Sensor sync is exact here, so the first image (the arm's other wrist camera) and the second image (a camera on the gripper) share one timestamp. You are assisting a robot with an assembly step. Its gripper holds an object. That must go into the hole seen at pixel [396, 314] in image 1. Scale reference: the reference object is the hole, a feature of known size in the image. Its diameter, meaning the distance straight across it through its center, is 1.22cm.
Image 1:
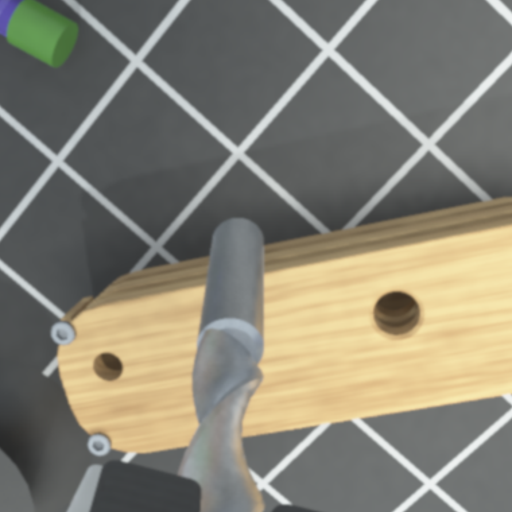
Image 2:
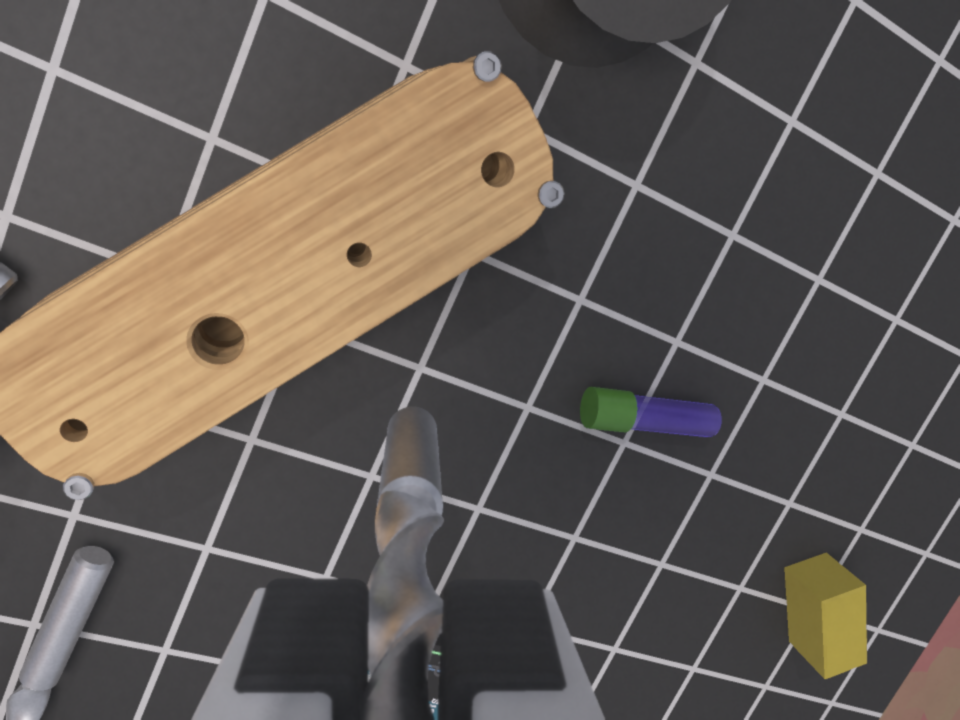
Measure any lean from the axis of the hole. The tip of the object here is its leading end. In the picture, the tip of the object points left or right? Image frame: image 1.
left
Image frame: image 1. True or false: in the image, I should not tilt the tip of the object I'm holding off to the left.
True
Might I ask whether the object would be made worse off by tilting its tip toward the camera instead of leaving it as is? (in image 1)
Yes
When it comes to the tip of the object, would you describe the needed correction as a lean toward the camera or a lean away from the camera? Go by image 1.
Away
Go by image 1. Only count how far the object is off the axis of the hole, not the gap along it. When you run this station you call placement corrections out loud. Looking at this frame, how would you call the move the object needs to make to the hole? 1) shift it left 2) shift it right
2
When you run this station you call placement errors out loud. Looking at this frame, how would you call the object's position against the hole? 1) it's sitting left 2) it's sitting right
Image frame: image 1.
1
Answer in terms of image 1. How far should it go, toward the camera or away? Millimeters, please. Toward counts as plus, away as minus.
-21 mm
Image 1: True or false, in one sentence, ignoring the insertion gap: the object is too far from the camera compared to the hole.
False, it is not too far from the camera.
